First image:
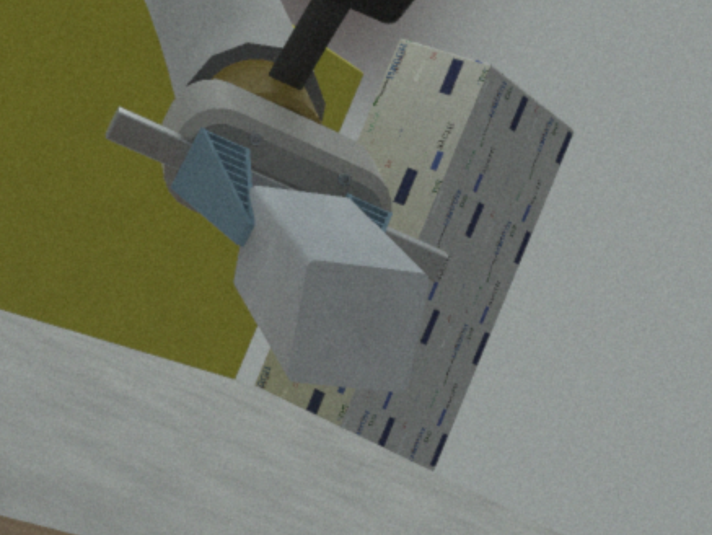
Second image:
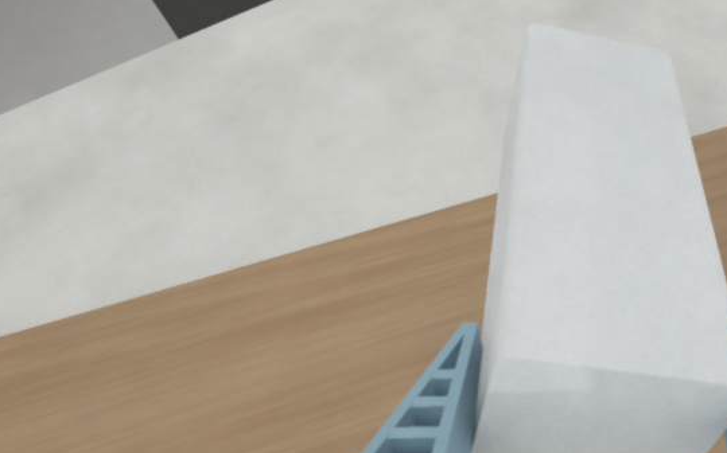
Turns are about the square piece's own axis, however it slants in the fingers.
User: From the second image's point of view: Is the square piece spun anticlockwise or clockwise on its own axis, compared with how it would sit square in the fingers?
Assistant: Clockwise

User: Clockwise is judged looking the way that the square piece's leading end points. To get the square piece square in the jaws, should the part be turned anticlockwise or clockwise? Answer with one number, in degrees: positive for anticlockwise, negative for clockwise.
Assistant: 16

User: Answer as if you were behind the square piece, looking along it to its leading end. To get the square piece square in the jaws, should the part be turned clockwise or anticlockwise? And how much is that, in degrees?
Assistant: Anticlockwise, 16°

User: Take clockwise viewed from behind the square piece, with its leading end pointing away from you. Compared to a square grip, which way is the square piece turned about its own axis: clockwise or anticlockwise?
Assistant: Clockwise
